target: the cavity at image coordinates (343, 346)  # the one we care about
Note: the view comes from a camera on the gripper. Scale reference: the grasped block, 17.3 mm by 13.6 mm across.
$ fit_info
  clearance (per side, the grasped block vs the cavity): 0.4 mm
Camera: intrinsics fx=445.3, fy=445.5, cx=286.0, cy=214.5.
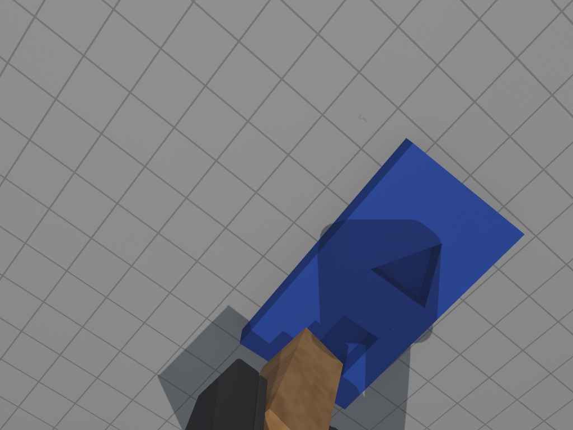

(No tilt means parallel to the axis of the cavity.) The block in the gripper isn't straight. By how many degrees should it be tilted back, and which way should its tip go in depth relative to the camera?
11°, tip toward the camera

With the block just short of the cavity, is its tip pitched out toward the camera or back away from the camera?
Back away from the camera

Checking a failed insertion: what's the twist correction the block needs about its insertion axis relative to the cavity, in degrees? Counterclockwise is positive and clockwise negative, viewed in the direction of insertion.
5°

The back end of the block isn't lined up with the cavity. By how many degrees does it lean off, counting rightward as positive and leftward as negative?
-12°

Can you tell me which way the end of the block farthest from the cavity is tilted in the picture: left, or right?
Left

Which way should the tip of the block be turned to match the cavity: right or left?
Left

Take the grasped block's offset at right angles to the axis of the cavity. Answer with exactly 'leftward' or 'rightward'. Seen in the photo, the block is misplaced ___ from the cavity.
leftward

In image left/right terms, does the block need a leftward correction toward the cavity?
No

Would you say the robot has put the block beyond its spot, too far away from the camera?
No

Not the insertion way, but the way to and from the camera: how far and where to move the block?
10.9 mm farther from the camera

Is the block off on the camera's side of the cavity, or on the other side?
the camera's side
